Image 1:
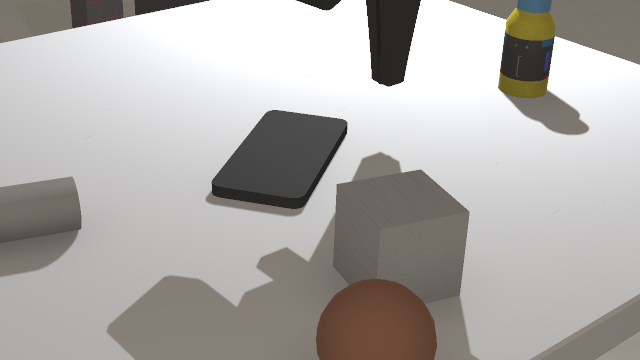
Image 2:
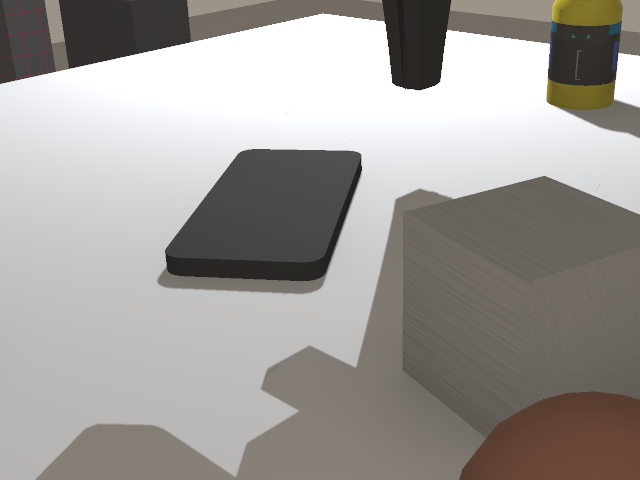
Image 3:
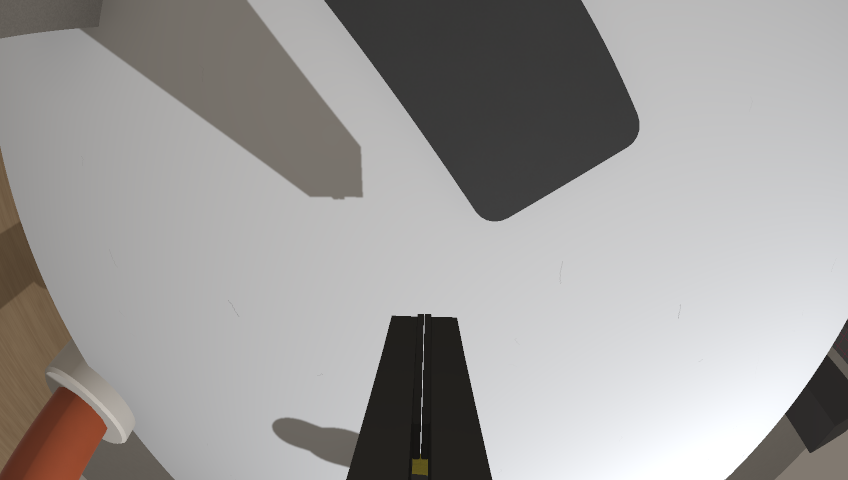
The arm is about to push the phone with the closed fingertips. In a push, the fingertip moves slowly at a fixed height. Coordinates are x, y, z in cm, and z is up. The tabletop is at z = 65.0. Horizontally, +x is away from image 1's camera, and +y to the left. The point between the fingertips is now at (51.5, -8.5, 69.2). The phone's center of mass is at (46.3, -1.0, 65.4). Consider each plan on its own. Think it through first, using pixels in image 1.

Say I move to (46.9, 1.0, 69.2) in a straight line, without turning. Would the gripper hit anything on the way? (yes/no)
Path of the gripper's tip: (387, 81) to (256, 101)
Height above the table: 4.2 cm to 4.2 cm
Nothing is in the way.
Answer: no

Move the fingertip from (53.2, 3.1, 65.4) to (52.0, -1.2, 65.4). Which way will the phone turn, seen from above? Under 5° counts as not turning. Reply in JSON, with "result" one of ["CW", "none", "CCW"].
Center of mass: (284, 155)
Path: (233, 114) to (287, 122)
Looking along the push, its line passes 5.6 cm left of the center of mass.
Pushing on the left turns it clockwise.
Answer: {"result": "CW"}

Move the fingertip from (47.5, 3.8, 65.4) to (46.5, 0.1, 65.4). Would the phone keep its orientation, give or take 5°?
Center of mass: (284, 155)
Path: (218, 146) to (267, 153)
Looking along the push, its line passes 0.1 cm right of the center of mass.
That leaves almost no lever to turn it.
Answer: Yes.

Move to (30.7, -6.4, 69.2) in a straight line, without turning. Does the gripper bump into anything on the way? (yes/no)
Path of the gripper's tip: (387, 81) to (371, 218)
Height above the table: 4.2 cm to 4.2 cm
After 17.0 cm, a finger hits the steel cube at (375, 177).
Answer: yes

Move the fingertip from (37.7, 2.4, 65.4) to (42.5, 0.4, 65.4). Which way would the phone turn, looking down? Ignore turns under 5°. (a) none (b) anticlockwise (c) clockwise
Center of mass: (284, 155)
Path: (225, 212) to (260, 178)
Looking along the push, its line passes 0.1 cm right of the center of mass.
That leaves almost no lever to turn it.
Answer: a

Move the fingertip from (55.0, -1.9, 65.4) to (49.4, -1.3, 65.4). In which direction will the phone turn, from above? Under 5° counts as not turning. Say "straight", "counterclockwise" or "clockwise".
Center of mass: (284, 155)
Path: (298, 107) to (289, 137)
The line of the push goes through the center of mass.
That leaves almost no lever to turn it.
Answer: straight
